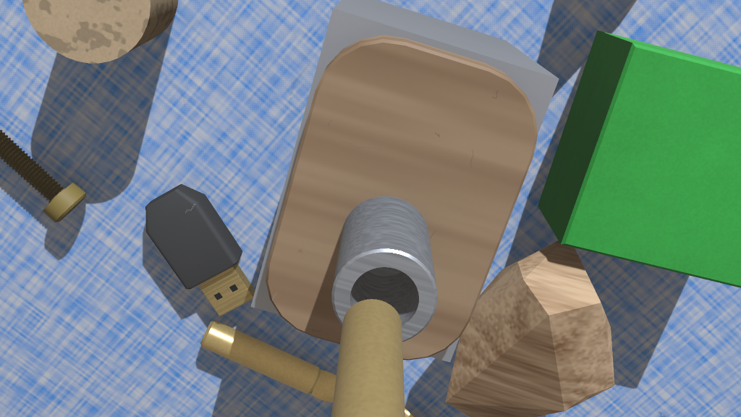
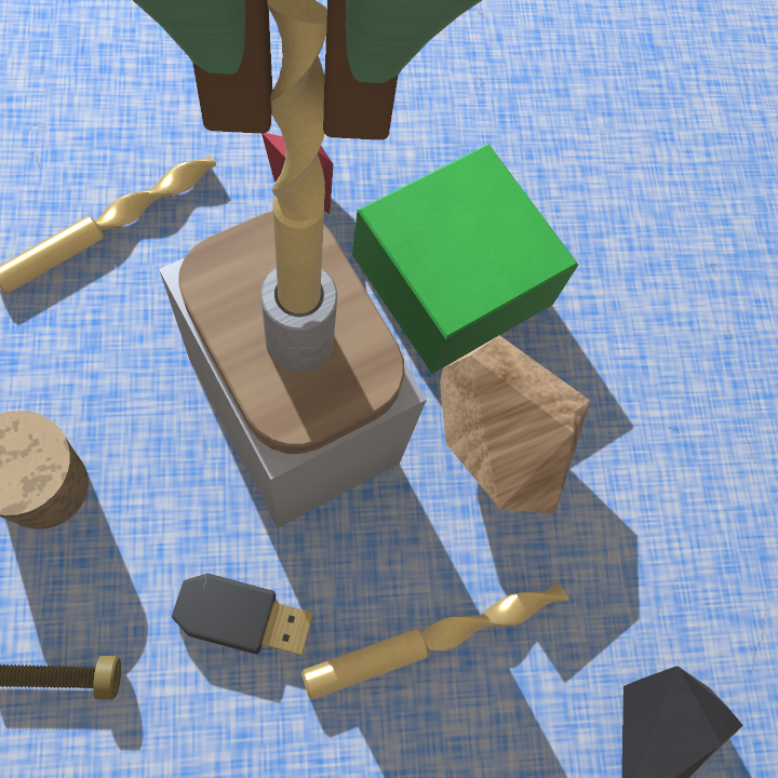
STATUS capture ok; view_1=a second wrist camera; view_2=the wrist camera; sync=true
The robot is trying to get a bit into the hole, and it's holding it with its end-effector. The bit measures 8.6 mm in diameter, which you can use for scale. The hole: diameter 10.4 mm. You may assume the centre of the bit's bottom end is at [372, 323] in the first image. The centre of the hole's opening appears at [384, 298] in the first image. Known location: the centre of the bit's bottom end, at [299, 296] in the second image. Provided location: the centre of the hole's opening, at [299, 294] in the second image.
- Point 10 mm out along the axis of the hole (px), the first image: [384, 330]
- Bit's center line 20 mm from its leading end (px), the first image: [369, 400]
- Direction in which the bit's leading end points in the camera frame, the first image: [0.02, -0.32, 0.95]
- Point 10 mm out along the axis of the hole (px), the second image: [299, 272]
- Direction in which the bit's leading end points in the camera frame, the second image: [-0.10, 0.33, 0.94]
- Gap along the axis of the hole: 4 mm
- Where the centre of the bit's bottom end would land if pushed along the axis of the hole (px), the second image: [299, 305]
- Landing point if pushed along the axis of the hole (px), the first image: [372, 309]
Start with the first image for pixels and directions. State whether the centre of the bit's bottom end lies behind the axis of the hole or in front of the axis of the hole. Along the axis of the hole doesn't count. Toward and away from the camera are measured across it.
Behind
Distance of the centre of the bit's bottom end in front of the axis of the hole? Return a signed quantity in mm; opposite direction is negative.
-2
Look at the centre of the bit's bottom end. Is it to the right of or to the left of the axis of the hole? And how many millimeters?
Left, 2 mm
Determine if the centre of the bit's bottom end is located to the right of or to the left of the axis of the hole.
Left
